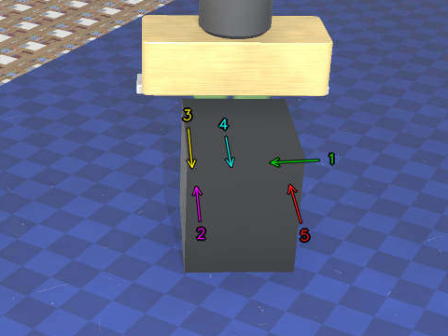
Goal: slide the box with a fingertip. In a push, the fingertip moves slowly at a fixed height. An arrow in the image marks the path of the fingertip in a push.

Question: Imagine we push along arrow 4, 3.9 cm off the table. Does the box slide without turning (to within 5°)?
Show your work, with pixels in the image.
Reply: The push goes from (226, 137) to (231, 166).
In the image, it goes mostly down.
The center of mass is at (236, 182).
The push's line passes through the center of mass.
Pushing down, through the center of mass, slides it with almost no turn.
Answer: Yes.
